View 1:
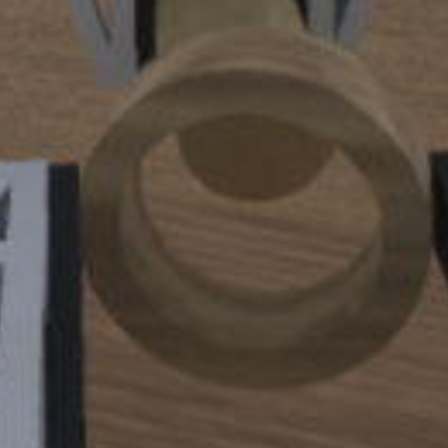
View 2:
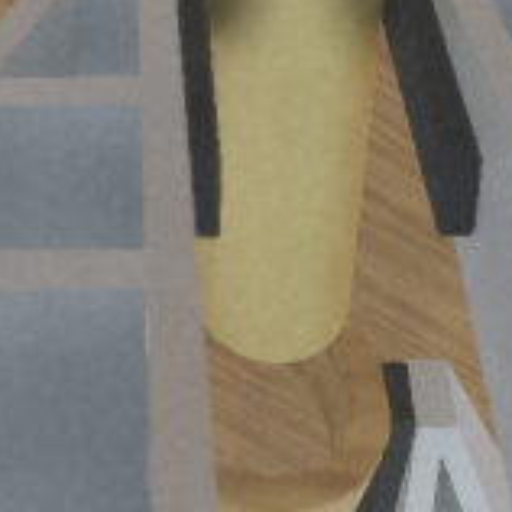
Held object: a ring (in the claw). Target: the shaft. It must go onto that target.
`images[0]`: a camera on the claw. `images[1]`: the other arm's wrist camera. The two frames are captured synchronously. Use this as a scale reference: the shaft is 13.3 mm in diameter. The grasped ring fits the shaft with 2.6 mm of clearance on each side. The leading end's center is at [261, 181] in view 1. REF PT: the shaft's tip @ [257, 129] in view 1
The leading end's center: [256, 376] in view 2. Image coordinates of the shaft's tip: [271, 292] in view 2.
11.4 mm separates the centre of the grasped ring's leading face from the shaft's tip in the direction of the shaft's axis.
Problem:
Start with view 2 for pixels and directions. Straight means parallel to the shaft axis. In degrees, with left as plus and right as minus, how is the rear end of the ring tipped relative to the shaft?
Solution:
+11.8°

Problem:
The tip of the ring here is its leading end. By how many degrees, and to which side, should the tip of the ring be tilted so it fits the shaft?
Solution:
11.8° to the left

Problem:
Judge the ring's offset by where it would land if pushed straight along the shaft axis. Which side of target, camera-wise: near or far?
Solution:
Near.

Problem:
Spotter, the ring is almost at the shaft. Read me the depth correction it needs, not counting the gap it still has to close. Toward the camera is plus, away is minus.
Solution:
-0.9 mm

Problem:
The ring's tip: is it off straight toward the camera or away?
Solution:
Away, by 2.0°.

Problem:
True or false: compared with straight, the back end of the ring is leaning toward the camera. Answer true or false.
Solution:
true
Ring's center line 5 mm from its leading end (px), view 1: [255, 211]
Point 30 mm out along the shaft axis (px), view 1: [308, 318]
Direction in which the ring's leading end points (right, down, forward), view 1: [0.20, -0.32, 0.93]
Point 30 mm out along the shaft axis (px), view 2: [258, 478]
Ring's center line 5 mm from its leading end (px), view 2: [243, 407]
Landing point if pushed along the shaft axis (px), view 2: [261, 301]
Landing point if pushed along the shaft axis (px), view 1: [246, 121]
